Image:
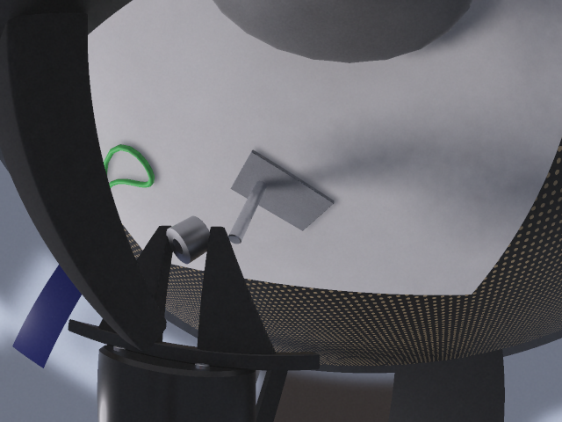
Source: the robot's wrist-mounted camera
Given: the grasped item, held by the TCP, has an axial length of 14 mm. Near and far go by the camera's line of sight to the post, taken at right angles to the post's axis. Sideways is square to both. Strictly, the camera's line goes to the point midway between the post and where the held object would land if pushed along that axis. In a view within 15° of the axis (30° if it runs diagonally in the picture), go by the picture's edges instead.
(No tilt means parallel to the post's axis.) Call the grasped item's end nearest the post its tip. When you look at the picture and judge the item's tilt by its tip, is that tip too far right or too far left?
The tip is too far right.

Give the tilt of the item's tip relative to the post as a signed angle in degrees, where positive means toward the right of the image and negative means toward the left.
+25°

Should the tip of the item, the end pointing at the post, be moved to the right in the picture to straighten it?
No

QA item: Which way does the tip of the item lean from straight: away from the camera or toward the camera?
The tip leans 3° away from the camera.

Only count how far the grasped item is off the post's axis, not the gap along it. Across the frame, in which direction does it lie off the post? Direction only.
left

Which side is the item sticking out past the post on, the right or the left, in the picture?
left
